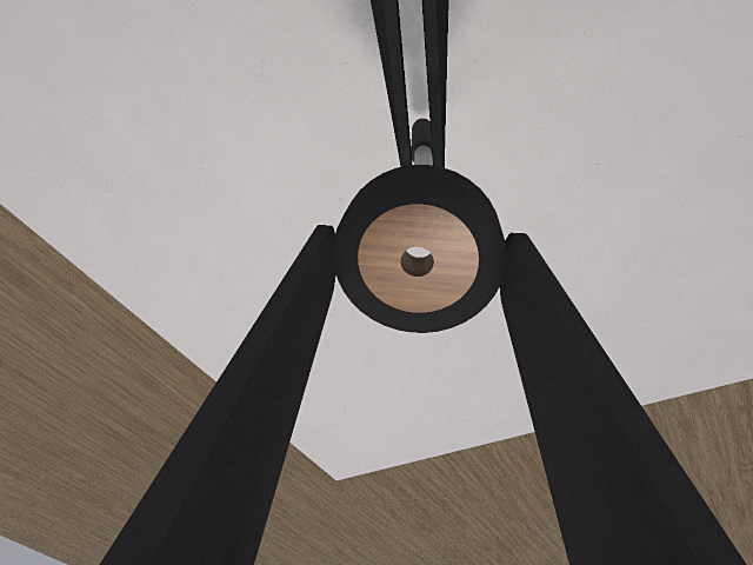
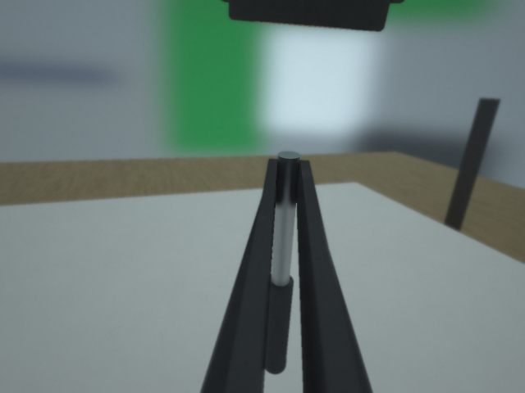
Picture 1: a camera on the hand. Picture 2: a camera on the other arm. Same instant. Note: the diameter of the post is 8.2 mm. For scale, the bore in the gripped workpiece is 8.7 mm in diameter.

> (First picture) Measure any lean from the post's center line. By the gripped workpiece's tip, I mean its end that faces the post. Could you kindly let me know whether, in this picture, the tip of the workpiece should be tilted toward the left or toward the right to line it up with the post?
The tip should be tilted toward the left.

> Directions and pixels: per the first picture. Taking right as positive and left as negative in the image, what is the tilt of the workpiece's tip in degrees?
3°

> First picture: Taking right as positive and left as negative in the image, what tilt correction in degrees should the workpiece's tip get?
-3°

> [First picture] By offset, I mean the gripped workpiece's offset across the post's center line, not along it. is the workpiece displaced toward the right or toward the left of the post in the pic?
toward the left

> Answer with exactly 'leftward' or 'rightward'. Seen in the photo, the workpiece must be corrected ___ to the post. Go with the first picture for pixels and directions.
rightward

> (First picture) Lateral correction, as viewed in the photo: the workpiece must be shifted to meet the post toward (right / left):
Right
